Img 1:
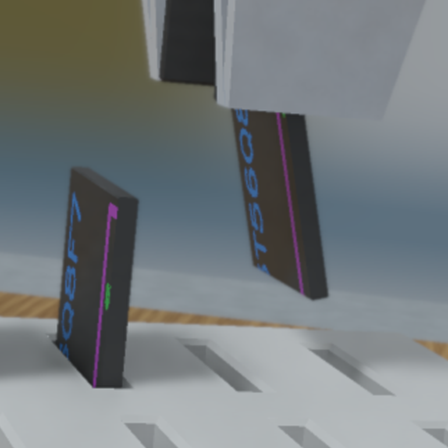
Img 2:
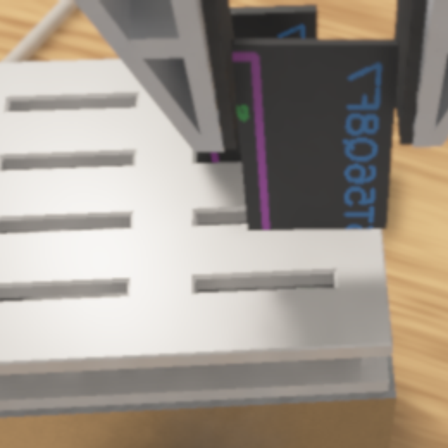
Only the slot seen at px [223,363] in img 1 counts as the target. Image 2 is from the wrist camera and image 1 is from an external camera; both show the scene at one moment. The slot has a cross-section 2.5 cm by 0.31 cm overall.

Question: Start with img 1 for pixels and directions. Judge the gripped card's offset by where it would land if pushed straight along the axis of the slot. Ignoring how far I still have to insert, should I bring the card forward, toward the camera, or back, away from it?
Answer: I should bring it forward.

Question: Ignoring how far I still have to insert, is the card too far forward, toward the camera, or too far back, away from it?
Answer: It's too far back.

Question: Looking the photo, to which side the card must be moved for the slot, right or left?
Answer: Left

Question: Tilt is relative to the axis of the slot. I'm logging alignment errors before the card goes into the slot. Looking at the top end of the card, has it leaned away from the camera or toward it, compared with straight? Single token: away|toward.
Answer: toward

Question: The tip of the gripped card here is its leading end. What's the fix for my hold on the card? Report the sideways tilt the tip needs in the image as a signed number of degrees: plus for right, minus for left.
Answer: -13°

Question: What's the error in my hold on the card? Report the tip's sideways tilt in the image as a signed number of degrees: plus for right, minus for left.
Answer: 13°
